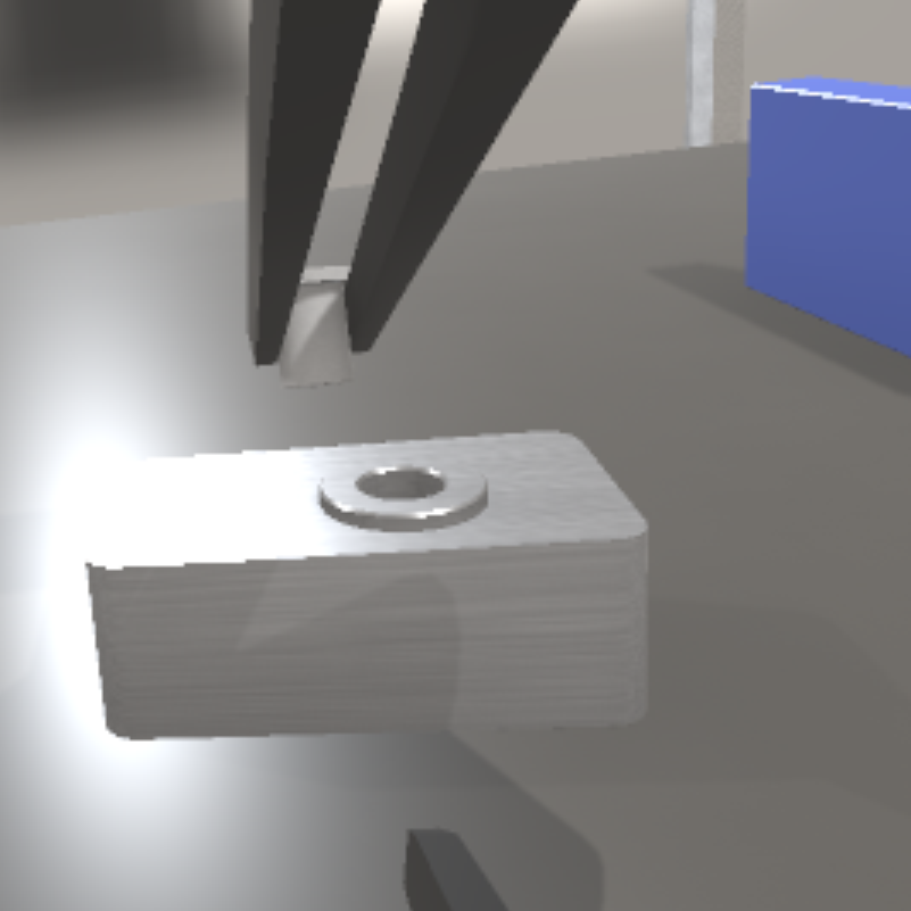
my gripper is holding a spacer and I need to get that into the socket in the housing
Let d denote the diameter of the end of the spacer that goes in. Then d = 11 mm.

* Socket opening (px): (401, 482)
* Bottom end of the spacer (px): (317, 384)
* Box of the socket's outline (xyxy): [358, 467, 445, 498]
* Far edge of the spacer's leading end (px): (319, 385)
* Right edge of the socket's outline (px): (445, 481)
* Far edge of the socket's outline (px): (399, 467)
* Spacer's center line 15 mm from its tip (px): (306, 289)
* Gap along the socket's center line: 17.3 mm
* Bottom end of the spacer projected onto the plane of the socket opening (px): (324, 488)
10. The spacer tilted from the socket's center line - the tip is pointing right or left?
Right
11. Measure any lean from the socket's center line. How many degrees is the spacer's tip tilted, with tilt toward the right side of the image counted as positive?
4°
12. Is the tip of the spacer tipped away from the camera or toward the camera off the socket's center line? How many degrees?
Toward, 20°
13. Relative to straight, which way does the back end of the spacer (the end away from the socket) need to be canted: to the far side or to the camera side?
Camera side
